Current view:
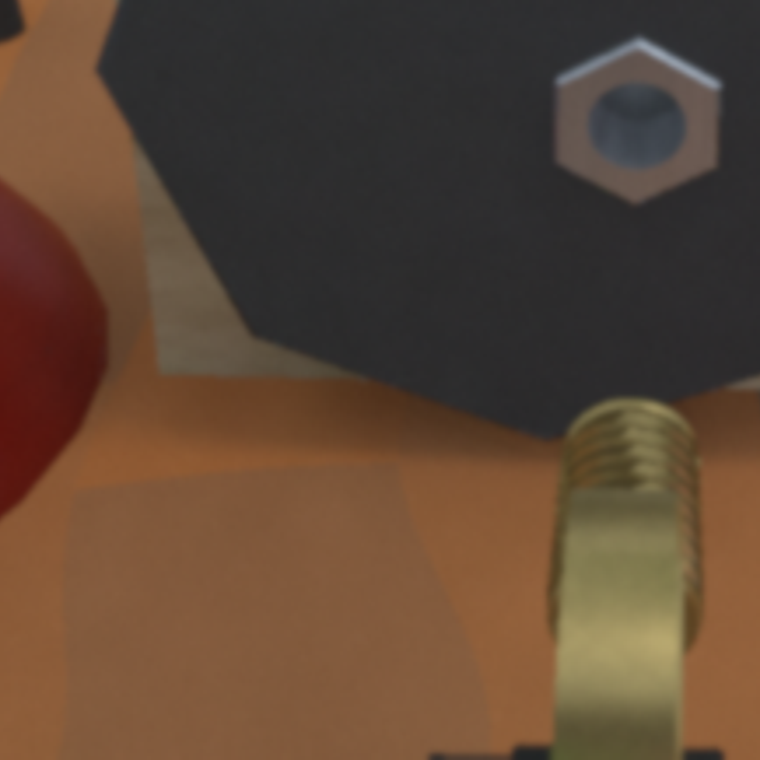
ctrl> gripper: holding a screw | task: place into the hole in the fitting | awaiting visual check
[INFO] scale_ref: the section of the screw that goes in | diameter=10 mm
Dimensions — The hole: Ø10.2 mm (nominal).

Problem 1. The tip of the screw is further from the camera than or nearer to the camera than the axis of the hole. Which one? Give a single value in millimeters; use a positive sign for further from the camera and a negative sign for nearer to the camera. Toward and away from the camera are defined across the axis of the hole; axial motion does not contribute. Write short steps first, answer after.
Tip at (630, 451), hole at (637, 126)
Gap along the axis ≈ 48.8 mm
Pushed straight in, it lands at (643, 112)
Its miss has a component of 14.2 px nearer to the camera
Scale that way ≈ 8.58 px/mm
Offset = 14.2 / 8.58 = 1.7 mm
=> -1.7
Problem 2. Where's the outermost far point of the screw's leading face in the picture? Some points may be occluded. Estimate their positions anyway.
(628, 503)
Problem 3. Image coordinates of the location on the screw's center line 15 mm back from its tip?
(624, 624)
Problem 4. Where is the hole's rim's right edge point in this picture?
(686, 128)
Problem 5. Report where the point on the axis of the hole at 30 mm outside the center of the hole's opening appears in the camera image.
(629, 306)
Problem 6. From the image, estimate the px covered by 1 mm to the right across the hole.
9.7
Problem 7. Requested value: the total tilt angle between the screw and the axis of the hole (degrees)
0
